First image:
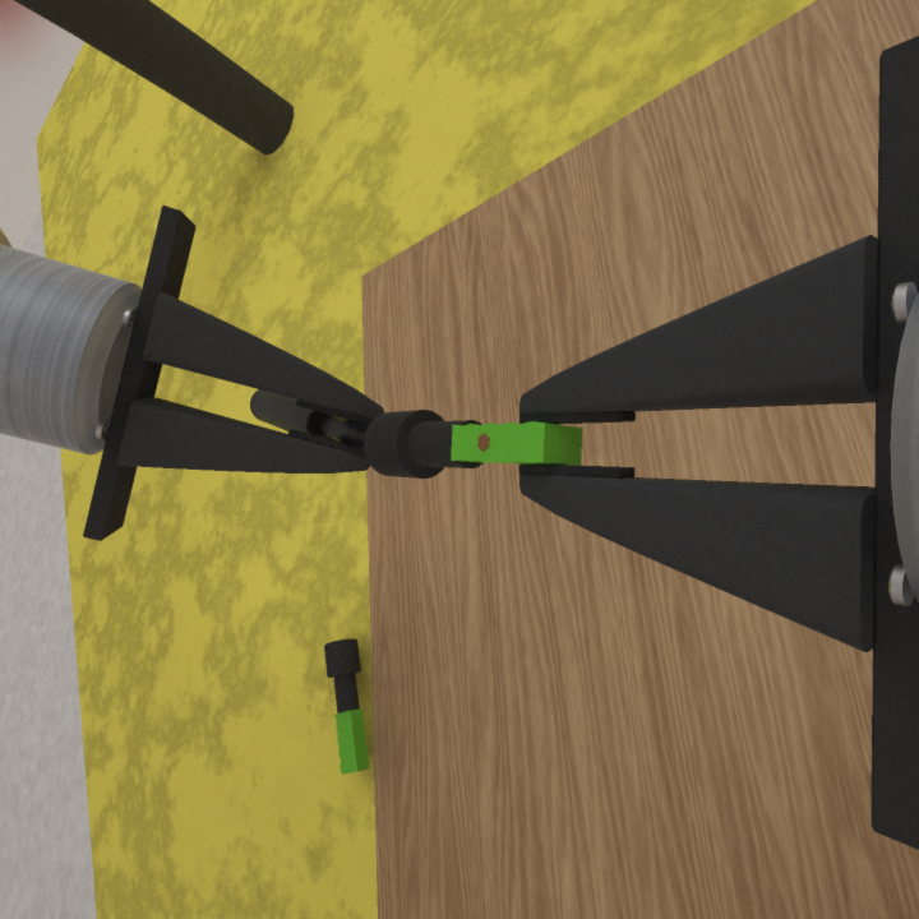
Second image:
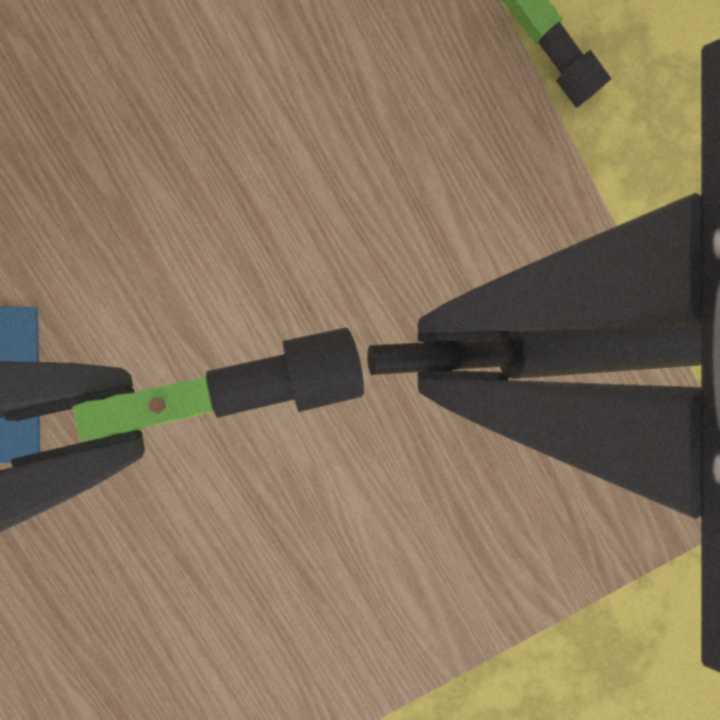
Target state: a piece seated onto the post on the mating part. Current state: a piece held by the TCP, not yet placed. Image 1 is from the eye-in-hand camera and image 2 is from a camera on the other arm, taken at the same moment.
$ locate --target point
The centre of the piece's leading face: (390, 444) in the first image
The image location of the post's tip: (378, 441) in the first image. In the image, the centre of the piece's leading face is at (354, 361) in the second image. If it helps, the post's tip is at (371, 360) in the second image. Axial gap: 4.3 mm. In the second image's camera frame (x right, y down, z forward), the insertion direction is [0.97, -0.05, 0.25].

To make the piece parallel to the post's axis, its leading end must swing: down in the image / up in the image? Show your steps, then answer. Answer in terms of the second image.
Leading end at (354, 361)
50 mm back along its center line: (167, 404)
If it were straight, that would be at (160, 373)
The difference has a component of 32.4 px down in the image
At about 3.94 px/mm, that's 32.4 / 3.94 = 8.2 mm
Its tail end leans asin(8.2 / 50) = 9° that way, so its leading end points up in the image
Answer: down
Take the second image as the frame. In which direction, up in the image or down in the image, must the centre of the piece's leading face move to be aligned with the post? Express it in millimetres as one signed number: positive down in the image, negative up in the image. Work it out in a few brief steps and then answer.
Leading end at (354, 361), post at (371, 360)
Gap along the axis ≈ 4.3 mm
Pushed straight on, it lands at (369, 361)
Its miss has a component of 1.0 px down in the image
Scale that way ≈ 3.62 px/mm
Offset = 1.0 / 3.62 = 0.3 mm
Answer: -0.3
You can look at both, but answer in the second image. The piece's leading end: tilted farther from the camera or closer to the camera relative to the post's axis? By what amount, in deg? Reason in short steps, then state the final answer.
If it were straight, the piece would be seen about 76° from end-on
It's seen about 80° from end-on
Its tail end leans 80 - 76 = 4° farther from the camera, so its leading end points closer to the camera
Answer: 4° closer
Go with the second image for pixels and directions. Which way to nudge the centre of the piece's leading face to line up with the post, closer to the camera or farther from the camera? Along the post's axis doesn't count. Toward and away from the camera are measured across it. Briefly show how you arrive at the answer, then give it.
The second image: leading end at (354, 361), post at (371, 360)
The first image: leading end at (390, 444), post at (378, 441)
Let g be the gap along the axis, d the offset away from the second image's camera, and s the offset downward in the second image
s ≈ 0.3 mm
In the second image it looks 4.7 mm out along the axis: 0.96 g + 0.27 d = 4.7
In the first image it looks 3.7 mm out along the axis: 0.46 g + 0.88 d - 0.1 s = 3.7
Solving: g = 4.3 mm, d = 2.0 mm
Answer: closer
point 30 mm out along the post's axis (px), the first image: (427, 458)
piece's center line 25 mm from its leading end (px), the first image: (440, 444)
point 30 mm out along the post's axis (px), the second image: (259, 366)
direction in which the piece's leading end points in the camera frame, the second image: [0.96, -0.22, 0.18]
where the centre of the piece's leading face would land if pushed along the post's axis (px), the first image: (384, 442)
